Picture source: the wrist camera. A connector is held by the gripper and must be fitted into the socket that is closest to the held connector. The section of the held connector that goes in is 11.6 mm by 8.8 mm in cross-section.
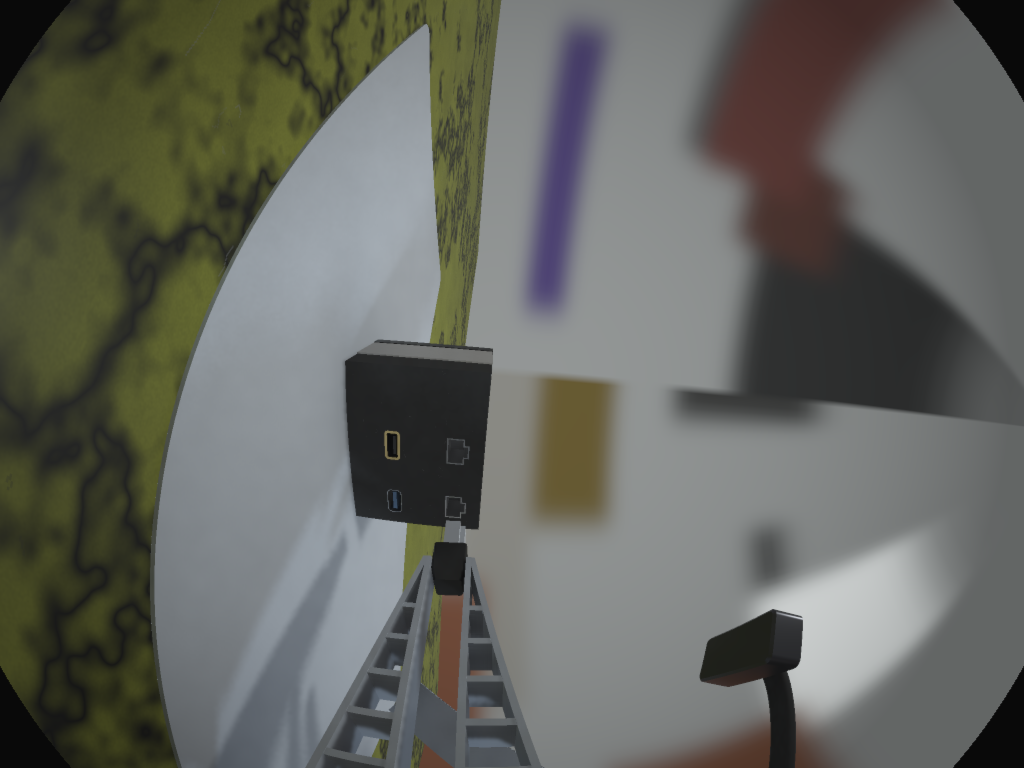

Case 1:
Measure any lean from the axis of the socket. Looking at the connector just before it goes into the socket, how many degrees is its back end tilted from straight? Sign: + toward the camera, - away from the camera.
-5°
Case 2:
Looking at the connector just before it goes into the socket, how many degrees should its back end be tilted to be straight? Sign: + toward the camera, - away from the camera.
+5°
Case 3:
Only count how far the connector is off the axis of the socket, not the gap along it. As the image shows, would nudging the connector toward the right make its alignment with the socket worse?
Yes
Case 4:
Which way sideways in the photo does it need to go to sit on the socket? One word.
left
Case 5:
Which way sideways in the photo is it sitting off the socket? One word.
right
